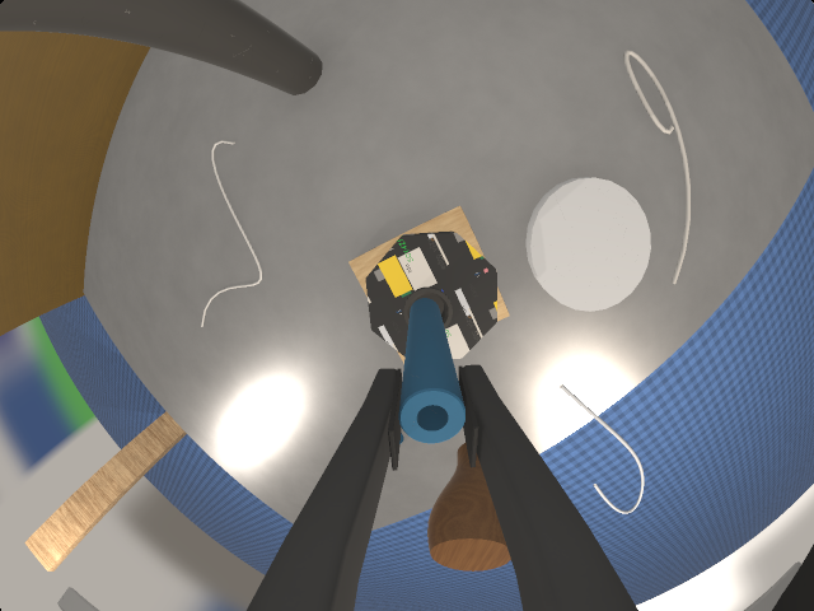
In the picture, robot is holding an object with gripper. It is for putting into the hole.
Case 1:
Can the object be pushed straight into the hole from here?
Not yet. Shift the object 2 mm right. Then guide it straight in.
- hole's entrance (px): (428, 312)
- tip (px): (424, 312)
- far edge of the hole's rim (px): (429, 329)
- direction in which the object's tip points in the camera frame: [0.03, -0.23, 0.97]
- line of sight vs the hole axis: 16.4°

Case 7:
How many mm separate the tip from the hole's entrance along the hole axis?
Can't tell exactly from this far: roughly 0 to 14 mm. A closer look would help.
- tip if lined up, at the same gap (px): (428, 312)
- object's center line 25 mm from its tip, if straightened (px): (425, 323)
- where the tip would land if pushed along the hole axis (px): (424, 312)
